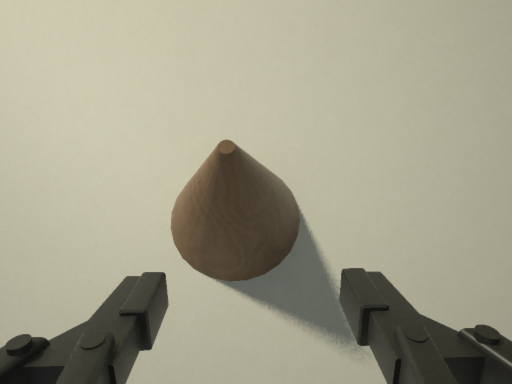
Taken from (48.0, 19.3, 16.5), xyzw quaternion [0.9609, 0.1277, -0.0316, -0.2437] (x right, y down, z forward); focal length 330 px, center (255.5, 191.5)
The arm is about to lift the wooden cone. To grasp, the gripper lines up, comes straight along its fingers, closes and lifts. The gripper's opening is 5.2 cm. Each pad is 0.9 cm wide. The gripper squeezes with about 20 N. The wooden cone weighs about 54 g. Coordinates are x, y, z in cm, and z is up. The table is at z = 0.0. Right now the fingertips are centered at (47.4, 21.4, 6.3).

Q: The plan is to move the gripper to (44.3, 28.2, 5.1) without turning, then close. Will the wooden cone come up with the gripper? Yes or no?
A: No

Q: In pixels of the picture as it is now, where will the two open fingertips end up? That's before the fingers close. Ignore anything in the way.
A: (168, 123) and (285, 122)

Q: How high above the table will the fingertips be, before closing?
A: 5.1 cm

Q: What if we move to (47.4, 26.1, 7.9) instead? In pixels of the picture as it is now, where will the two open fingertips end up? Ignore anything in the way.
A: (212, 134) and (371, 132)

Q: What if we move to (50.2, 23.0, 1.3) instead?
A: (266, 294) and (382, 292)

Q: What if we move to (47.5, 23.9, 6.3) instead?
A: (201, 218) and (354, 215)

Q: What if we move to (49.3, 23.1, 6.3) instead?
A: (244, 250) and (406, 247)

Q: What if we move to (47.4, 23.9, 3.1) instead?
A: (208, 245) and (331, 243)

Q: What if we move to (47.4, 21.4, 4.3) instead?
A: (181, 301) and (326, 298)

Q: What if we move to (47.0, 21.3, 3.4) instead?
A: (177, 304) and (314, 301)
